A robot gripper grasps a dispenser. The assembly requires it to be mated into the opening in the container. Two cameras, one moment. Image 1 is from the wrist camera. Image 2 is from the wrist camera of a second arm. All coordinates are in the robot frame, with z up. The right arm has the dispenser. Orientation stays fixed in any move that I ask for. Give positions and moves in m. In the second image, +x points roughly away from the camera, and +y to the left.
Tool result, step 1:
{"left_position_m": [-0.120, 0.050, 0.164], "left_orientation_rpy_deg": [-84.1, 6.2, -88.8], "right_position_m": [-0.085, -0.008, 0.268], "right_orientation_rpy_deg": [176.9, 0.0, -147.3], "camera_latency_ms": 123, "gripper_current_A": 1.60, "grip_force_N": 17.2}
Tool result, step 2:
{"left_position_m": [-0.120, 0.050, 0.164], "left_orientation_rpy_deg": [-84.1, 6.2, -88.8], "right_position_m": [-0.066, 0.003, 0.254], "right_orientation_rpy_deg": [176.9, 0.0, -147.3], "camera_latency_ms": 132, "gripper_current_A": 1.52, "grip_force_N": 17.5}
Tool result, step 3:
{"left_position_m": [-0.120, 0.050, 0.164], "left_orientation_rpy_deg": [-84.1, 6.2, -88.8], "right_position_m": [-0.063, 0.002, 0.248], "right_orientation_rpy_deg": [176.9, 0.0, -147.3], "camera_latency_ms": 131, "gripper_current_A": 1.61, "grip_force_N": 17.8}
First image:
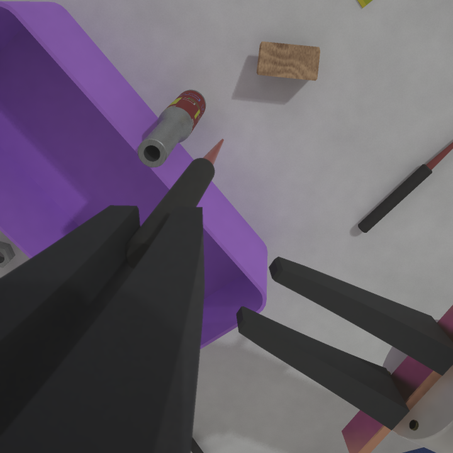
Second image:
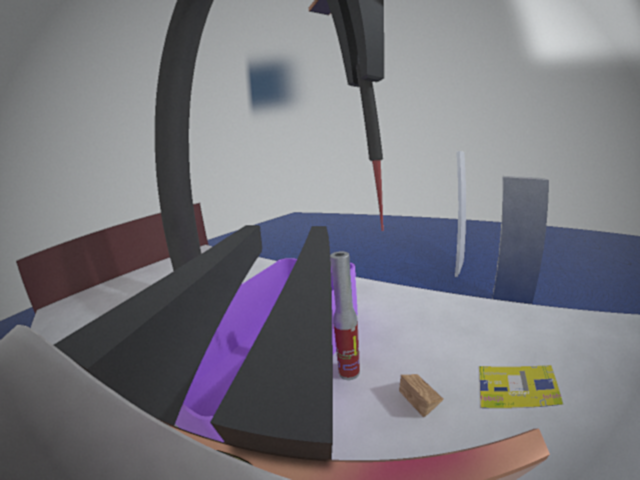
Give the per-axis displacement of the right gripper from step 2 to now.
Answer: [0.003, -0.001, -0.006]
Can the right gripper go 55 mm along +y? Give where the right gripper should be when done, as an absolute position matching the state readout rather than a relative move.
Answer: [-0.063, 0.057, 0.248]
